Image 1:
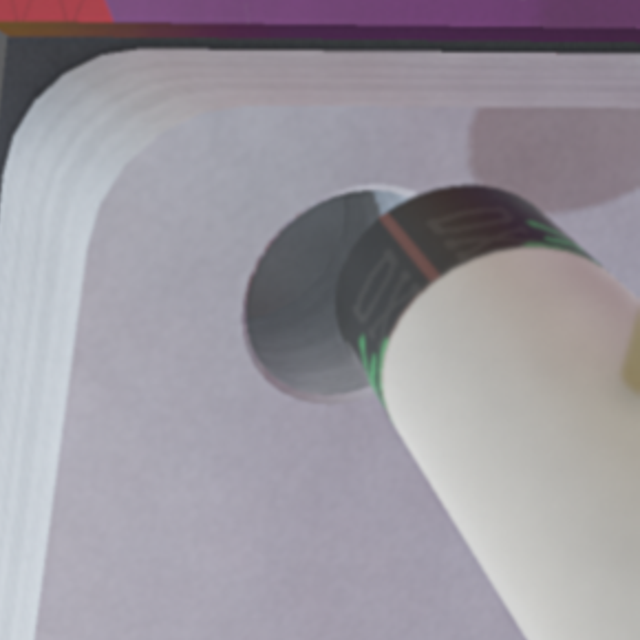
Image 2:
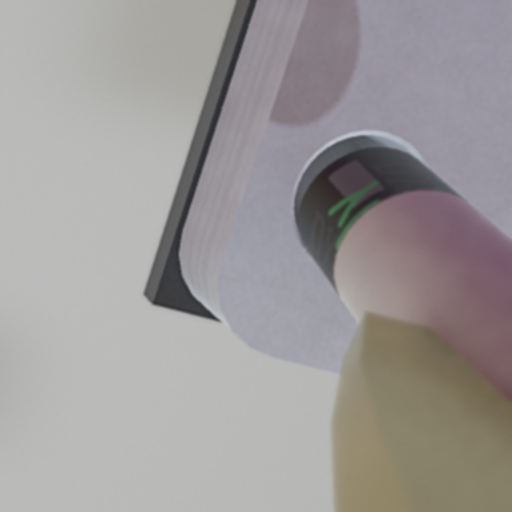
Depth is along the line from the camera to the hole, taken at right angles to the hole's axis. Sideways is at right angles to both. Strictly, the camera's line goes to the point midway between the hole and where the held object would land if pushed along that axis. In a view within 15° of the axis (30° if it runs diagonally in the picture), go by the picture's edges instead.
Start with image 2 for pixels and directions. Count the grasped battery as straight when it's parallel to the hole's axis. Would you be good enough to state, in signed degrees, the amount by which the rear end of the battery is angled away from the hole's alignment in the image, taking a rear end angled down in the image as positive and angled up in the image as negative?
+13.7°

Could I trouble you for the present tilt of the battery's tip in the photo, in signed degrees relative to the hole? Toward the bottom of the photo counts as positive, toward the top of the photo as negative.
-13.7°

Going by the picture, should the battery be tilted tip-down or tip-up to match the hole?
tip-down

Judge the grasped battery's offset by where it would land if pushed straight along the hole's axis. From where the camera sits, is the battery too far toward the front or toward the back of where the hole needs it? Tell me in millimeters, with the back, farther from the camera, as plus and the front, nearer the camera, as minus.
-5 mm
